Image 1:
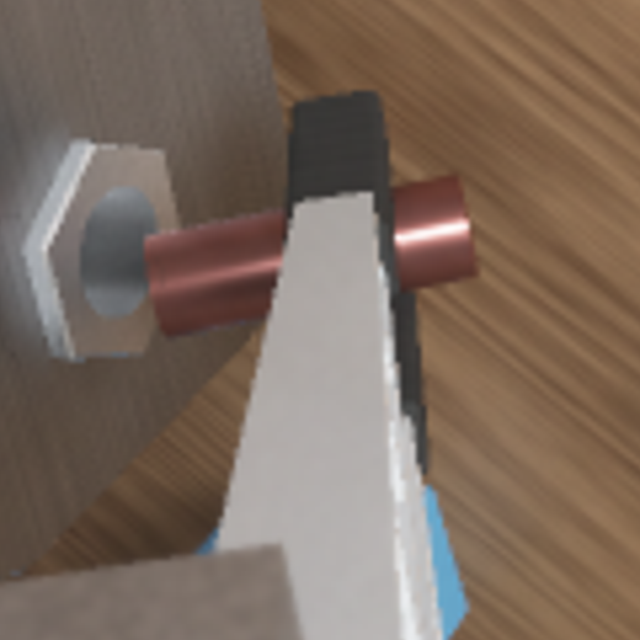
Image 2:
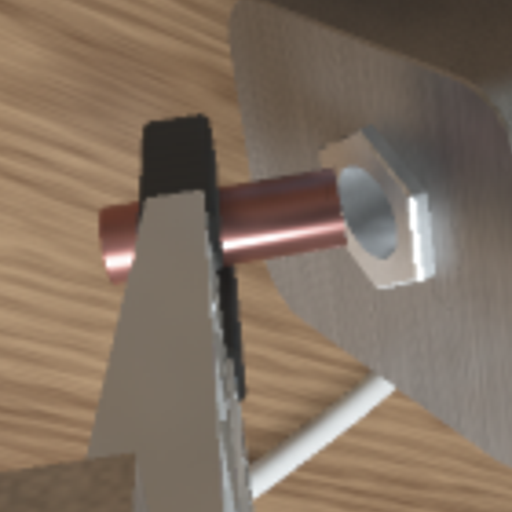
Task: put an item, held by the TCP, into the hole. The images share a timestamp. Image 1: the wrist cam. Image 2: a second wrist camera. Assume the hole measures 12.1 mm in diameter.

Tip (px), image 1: [158, 287]
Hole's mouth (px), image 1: [120, 251]
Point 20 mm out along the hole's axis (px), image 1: [310, 273]
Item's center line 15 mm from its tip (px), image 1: [321, 254]
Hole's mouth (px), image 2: [366, 212]
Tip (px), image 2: [341, 206]
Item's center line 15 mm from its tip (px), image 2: [217, 227]
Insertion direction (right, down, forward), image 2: [0.86, -0.33, 0.40]
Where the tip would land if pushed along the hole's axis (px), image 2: [368, 195]
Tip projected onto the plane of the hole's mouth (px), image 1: [121, 282]
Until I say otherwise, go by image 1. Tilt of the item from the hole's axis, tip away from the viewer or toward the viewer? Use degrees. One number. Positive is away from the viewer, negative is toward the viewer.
-25
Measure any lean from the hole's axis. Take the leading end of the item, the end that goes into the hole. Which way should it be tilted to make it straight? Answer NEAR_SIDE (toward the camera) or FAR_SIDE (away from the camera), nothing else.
FAR_SIDE
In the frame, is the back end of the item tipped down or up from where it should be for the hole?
up
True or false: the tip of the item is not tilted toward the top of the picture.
True
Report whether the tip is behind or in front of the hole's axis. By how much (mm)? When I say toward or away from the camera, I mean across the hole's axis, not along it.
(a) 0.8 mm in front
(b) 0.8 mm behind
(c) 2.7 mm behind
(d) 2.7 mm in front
b
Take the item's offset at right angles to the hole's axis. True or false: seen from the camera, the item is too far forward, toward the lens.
False
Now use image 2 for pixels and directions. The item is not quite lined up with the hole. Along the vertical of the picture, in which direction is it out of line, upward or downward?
Upward
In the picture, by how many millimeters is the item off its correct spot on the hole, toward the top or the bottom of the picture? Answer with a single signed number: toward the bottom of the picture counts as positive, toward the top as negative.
-1.9 mm
